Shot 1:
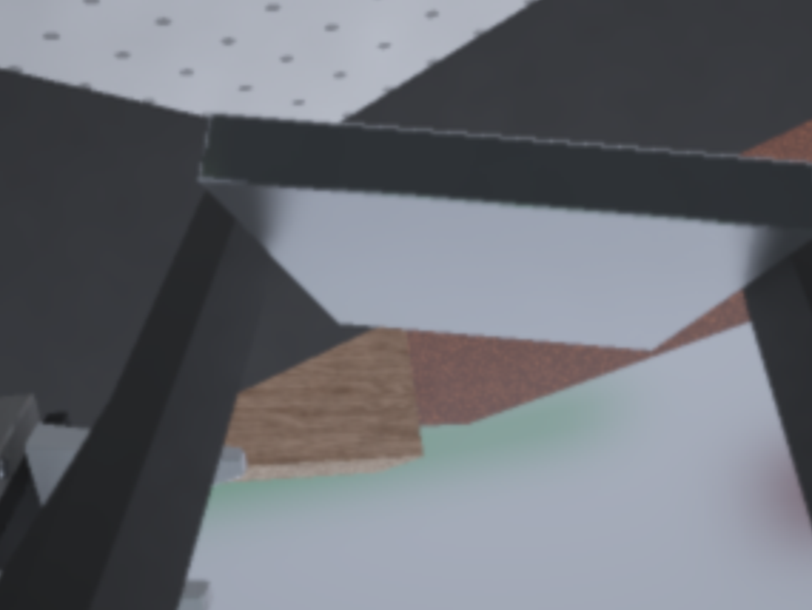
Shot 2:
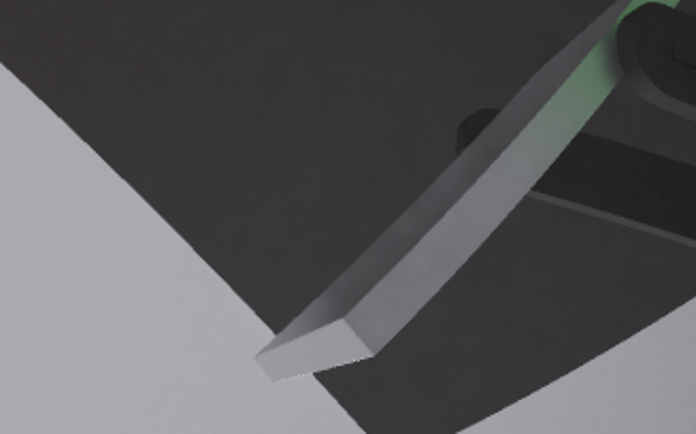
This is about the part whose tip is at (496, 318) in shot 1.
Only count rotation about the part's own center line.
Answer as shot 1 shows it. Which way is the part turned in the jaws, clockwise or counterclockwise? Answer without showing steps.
clockwise

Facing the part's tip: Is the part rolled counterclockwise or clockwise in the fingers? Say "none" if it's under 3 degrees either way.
counterclockwise
